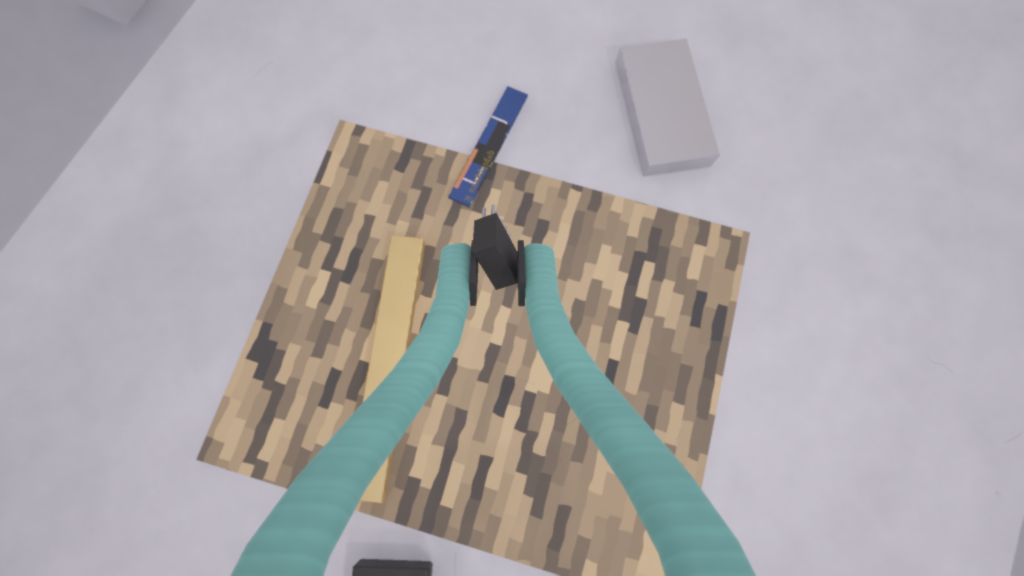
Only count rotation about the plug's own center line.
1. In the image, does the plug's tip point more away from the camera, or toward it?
Away
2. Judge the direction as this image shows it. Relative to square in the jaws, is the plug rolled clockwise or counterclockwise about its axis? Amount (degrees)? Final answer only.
Counterclockwise, 23.8°
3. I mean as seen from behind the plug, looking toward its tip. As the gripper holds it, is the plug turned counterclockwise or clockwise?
Counterclockwise
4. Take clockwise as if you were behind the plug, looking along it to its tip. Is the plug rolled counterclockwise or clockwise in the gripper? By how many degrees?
Counterclockwise, 23.8°
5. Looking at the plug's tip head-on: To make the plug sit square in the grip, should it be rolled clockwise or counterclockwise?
Counterclockwise
